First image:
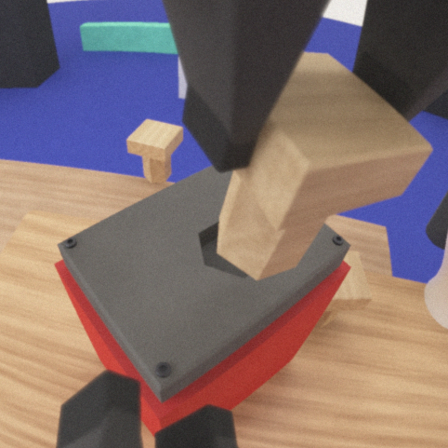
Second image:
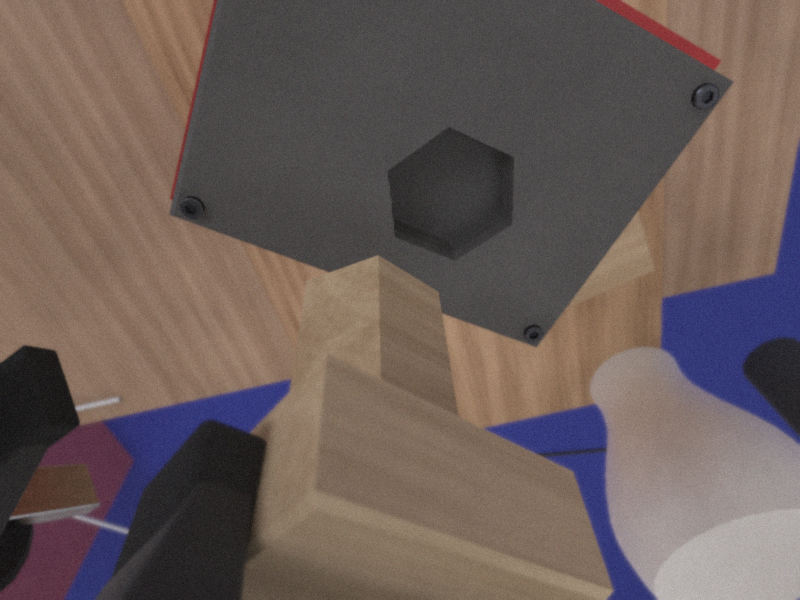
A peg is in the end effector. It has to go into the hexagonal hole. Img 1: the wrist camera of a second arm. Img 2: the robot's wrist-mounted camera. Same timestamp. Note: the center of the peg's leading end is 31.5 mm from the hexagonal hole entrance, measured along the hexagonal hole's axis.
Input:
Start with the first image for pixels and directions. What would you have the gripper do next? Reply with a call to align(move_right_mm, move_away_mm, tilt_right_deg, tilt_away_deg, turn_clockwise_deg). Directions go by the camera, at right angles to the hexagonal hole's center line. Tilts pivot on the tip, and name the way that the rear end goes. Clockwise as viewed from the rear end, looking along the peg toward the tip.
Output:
align(-7.8, 23.7, -8, 1, -14)

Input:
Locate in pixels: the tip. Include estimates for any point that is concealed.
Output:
(256, 243)

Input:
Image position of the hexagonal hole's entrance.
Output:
(235, 245)

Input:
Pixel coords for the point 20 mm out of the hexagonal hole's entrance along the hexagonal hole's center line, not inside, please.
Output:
(240, 214)

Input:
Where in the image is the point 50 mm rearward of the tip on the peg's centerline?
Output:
(309, 124)

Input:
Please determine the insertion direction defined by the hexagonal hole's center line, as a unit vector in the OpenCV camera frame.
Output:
[0.03, 0.61, 0.79]

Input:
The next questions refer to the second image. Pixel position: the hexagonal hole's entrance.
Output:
(452, 198)

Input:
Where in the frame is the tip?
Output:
(369, 310)

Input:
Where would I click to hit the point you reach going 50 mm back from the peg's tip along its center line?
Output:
(369, 544)

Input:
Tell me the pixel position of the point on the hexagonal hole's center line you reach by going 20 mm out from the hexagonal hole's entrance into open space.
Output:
(463, 231)

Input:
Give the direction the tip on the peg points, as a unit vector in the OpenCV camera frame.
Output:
[-0.05, -0.65, 0.76]

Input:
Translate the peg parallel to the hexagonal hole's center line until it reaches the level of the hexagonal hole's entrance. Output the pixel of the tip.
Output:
(371, 245)

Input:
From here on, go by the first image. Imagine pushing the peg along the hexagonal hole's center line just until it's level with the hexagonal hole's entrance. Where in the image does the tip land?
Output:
(243, 292)

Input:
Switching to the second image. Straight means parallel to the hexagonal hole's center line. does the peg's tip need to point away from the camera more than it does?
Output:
yes

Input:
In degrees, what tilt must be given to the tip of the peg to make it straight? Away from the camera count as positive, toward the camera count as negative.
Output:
+7.7°

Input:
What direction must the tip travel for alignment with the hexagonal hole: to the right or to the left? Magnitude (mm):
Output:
Right, 23 mm

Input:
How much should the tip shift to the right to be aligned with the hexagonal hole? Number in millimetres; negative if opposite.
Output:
23
